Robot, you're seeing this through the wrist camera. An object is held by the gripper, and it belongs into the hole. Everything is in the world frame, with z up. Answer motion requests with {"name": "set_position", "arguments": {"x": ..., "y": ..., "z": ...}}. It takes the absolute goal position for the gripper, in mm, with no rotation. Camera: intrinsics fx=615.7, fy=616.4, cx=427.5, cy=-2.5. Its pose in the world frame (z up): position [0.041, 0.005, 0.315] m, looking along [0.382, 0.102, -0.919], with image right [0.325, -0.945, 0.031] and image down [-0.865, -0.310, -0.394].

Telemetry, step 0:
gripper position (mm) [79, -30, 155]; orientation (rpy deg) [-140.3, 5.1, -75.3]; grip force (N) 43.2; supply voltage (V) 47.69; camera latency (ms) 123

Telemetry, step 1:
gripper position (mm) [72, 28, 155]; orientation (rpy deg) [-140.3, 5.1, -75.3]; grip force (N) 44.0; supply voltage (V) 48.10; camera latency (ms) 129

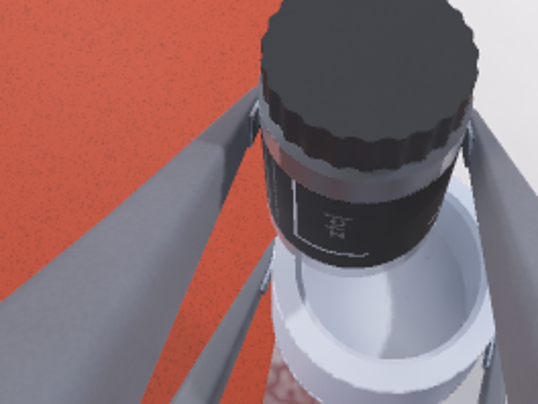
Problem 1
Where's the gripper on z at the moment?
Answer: 155
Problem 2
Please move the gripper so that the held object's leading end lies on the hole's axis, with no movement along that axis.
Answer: {"name": "set_position", "arguments": {"x": 69, "y": 11, "z": 156}}
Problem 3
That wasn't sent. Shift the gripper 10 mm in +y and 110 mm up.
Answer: {"name": "set_position", "arguments": {"x": 72, "y": 38, "z": 265}}
